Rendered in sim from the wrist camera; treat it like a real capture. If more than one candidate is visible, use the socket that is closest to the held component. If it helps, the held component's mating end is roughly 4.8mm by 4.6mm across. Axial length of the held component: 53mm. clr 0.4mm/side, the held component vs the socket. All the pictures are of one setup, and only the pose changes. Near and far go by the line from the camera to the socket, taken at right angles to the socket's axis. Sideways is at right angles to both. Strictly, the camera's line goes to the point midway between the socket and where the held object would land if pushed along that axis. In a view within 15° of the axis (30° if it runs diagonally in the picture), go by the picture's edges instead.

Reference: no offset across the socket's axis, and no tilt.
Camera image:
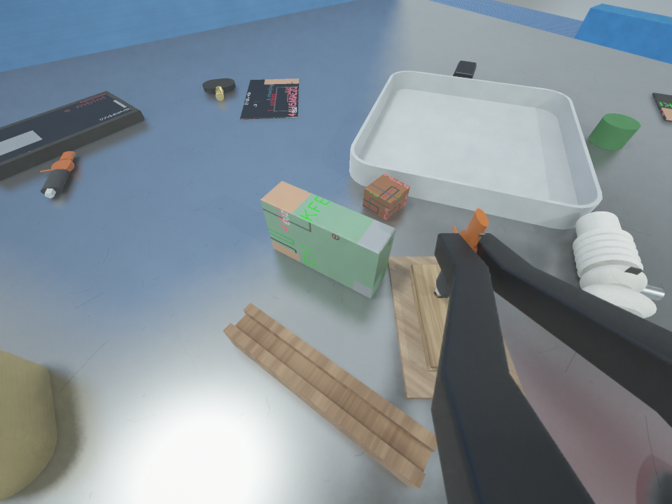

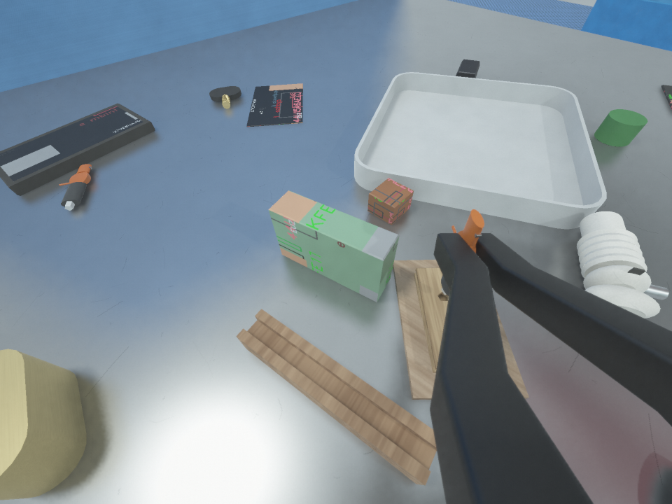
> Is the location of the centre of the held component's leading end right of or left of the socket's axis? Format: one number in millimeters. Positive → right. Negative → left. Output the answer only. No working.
0
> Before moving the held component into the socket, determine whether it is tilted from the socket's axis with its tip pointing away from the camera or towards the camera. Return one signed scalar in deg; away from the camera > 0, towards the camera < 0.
3
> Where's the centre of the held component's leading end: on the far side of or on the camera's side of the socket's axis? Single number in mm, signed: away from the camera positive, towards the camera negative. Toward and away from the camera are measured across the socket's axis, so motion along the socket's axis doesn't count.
0
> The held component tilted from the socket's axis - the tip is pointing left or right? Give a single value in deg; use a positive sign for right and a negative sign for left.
2
